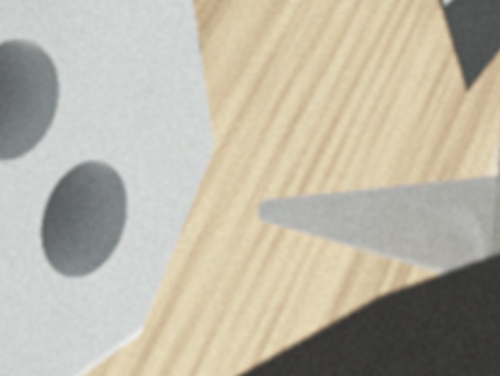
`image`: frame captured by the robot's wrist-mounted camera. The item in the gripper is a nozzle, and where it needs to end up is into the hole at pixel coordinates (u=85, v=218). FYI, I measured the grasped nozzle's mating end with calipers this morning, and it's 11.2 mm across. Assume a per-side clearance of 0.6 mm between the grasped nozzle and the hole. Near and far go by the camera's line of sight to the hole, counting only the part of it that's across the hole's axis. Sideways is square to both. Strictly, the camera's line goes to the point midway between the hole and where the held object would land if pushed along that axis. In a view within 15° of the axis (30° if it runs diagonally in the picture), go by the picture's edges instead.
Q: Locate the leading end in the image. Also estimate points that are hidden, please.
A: (264, 210)
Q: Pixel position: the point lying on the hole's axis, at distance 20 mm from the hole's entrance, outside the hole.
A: (226, 244)
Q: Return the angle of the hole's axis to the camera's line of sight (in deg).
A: 44.7
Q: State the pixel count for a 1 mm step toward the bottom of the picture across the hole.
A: 9.8
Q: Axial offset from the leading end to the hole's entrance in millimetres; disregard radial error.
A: 19 mm
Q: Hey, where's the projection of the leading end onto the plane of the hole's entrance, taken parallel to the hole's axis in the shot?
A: (136, 189)
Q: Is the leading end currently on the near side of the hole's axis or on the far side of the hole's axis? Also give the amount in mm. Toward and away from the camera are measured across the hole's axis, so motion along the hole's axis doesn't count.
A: 6 mm to the far side
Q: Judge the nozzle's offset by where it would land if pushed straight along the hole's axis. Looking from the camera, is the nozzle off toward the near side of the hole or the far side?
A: Far side
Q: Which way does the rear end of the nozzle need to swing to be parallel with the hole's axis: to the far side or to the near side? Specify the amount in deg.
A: 3.2° to the near side
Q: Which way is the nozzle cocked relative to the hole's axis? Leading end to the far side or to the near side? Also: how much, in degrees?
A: 3.2° to the near side
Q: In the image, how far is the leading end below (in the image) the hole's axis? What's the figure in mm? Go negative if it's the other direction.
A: -4
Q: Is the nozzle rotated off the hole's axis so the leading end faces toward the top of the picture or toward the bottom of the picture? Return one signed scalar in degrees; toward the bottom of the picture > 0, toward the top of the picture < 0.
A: 3.5
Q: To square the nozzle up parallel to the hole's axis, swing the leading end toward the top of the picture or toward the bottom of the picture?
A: Up
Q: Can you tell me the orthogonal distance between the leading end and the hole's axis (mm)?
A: 8
